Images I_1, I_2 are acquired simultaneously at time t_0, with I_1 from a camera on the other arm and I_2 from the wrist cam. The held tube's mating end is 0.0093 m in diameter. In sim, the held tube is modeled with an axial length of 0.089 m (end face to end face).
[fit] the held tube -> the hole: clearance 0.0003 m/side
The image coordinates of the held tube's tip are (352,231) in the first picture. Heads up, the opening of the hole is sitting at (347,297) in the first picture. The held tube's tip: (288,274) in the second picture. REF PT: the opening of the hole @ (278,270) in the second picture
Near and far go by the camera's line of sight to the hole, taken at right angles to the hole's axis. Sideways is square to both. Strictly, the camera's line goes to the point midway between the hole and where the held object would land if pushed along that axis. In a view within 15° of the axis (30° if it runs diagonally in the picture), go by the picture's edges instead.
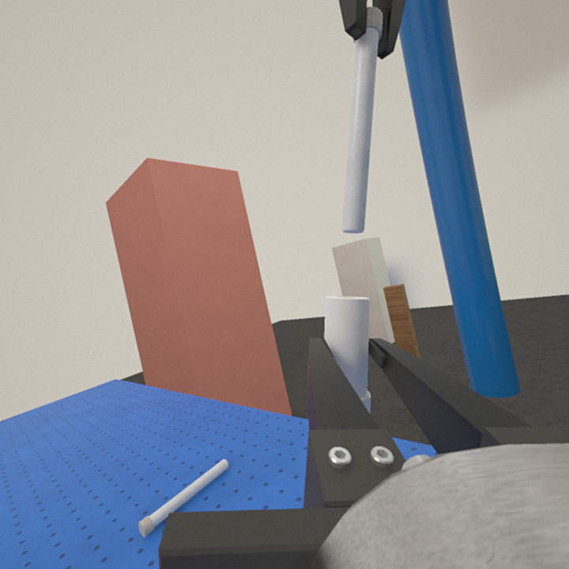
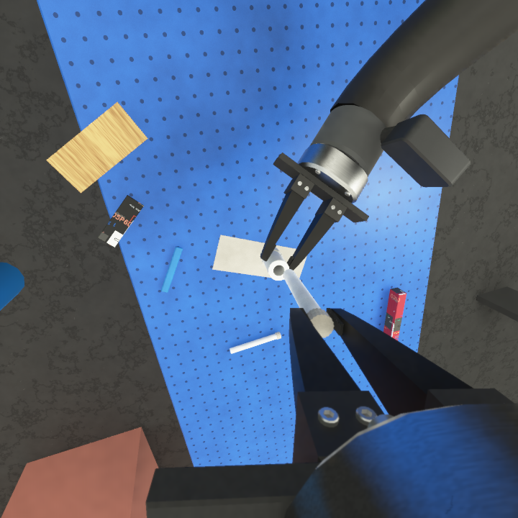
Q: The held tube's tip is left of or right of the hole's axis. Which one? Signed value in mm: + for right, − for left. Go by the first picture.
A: 1.5

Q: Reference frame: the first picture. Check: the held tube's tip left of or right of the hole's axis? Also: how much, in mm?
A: right, 1.5 mm

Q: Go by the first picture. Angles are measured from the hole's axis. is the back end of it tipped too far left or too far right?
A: right

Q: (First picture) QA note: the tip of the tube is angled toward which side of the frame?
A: Left

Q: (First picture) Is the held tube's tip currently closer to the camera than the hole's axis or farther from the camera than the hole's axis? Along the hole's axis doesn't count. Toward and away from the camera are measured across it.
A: closer

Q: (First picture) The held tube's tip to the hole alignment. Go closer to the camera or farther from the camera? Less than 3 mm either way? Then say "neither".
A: farther
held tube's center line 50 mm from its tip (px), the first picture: (361,112)
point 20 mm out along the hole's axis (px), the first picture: (348,251)
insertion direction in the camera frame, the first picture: [-0.03, 1.00, -0.01]
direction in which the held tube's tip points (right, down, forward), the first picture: [-0.07, 1.00, 0.00]
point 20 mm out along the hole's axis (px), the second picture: (282,277)
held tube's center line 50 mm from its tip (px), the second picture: (302,296)
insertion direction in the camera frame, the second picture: [-0.06, -0.22, 0.97]
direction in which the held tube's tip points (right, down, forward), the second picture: [-0.03, -0.19, 0.98]
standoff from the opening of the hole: 27.7 mm
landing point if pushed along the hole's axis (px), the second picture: (282,265)
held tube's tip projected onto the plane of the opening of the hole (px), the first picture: (350,298)

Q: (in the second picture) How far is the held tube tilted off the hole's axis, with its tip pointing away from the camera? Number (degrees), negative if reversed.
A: 2

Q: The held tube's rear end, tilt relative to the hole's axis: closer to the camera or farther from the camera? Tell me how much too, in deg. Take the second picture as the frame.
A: closer, 2 degrees
